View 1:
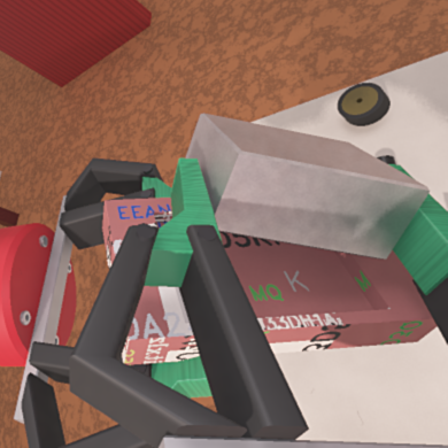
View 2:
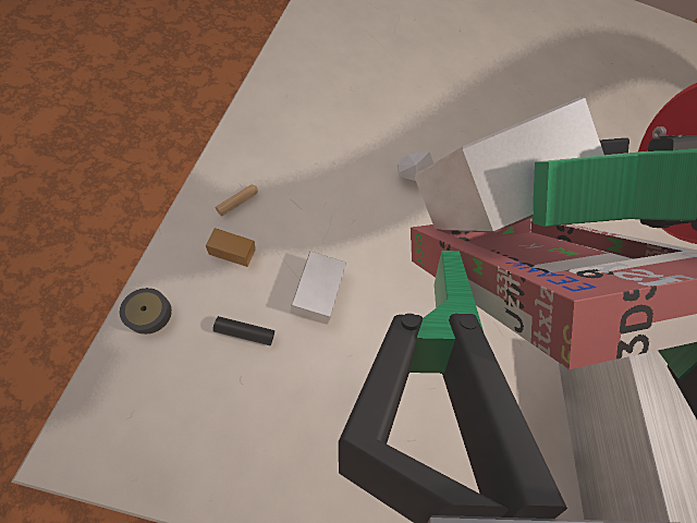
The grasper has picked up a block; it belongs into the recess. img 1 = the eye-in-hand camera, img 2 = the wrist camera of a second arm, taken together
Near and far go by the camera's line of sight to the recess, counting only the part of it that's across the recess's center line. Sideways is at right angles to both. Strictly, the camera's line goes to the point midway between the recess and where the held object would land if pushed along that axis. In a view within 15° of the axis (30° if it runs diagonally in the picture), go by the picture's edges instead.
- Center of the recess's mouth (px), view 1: [259, 255]
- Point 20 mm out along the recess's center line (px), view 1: [280, 214]
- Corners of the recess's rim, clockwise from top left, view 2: [440, 231], [531, 219], [683, 251], [547, 273]
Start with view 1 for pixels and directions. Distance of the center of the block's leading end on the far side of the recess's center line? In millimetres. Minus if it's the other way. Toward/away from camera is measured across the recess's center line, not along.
10
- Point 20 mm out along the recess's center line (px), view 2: [540, 179]
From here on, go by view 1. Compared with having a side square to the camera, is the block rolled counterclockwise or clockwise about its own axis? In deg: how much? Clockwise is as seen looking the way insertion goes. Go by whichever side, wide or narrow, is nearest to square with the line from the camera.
34 deg counterclockwise
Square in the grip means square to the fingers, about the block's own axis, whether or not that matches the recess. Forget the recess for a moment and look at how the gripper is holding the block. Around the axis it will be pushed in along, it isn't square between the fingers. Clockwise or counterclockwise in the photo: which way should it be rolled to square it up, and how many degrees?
clockwise, 2 degrees
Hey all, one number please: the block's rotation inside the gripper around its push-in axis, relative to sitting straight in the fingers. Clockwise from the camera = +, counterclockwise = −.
-2°
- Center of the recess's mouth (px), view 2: [537, 239]
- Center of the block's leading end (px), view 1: [271, 214]
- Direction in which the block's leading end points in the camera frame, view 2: [0.39, 0.92, 0.10]
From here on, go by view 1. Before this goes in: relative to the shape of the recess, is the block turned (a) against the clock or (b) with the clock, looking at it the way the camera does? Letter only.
b
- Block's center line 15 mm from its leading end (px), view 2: [490, 171]
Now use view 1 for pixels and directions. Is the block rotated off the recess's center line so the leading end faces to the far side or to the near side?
Near side
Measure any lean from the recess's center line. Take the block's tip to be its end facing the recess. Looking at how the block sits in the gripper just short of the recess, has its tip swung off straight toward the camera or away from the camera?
Its tip has swung 20° toward the camera.
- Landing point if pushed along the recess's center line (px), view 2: [505, 239]
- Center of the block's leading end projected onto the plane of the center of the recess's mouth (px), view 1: [261, 233]
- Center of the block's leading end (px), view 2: [505, 212]
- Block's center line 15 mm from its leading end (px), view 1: [289, 174]
